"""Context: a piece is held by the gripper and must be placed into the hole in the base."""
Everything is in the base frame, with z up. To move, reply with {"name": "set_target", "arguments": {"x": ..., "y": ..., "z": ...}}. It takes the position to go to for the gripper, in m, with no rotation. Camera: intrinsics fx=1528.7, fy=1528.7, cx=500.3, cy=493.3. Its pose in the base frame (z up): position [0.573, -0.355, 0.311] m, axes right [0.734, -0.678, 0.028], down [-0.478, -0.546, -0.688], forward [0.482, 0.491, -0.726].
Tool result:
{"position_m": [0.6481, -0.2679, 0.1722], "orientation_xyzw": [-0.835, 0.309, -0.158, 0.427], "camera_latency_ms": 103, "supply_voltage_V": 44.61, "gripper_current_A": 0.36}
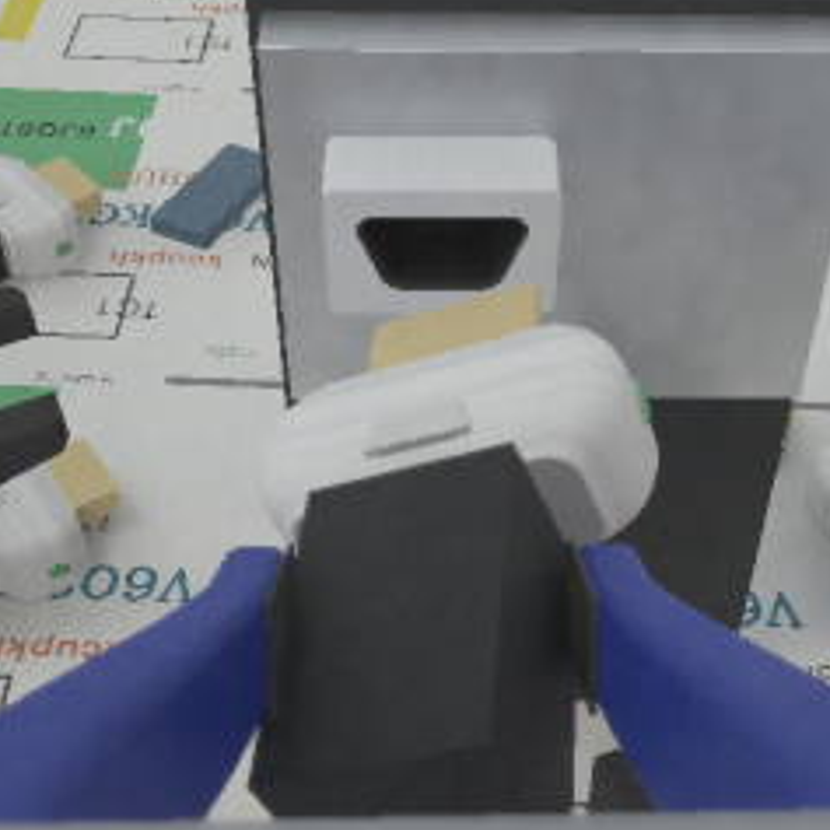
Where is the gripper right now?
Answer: [0.6481, -0.2679, 0.1722]
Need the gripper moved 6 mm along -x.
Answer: {"name": "set_target", "arguments": {"x": 0.6421, "y": -0.2679, "z": 0.1722}}
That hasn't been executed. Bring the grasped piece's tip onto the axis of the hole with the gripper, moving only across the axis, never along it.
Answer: {"name": "set_target", "arguments": {"x": 0.6455, "y": -0.2656, "z": 0.1575}}
